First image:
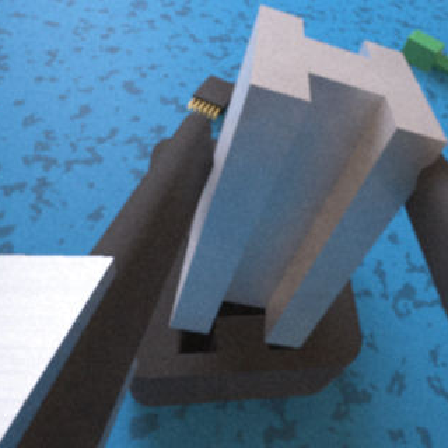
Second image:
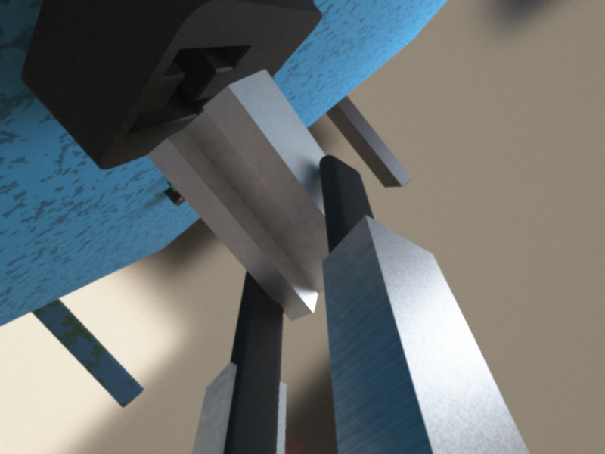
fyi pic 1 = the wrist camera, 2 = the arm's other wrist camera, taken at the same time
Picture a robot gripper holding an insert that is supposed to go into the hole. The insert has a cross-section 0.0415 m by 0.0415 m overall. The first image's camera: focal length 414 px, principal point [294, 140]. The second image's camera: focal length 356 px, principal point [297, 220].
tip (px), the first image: [242, 279]
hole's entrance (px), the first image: [242, 289]
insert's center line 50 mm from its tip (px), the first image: [289, 179]
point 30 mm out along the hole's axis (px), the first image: [254, 250]
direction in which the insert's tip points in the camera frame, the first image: [-0.34, 0.76, 0.56]
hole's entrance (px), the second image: [190, 90]
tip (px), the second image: [209, 109]
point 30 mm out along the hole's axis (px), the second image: [241, 151]
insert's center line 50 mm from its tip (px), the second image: [287, 209]
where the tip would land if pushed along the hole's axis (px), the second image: [191, 87]
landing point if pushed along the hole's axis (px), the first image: [238, 291]

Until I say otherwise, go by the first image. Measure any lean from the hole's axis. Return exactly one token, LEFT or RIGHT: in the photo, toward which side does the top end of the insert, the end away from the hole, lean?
RIGHT

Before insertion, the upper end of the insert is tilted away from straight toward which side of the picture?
Right

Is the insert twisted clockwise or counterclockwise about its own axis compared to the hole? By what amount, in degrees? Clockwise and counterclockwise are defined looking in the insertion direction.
clockwise, 8 degrees

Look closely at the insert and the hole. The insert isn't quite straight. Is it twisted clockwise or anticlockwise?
clockwise

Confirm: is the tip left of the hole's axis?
yes

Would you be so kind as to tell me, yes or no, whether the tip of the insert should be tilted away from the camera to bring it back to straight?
Yes

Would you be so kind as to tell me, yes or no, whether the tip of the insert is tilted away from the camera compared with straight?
No

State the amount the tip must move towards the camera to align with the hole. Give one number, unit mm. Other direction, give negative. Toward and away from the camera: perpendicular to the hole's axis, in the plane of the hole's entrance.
-1
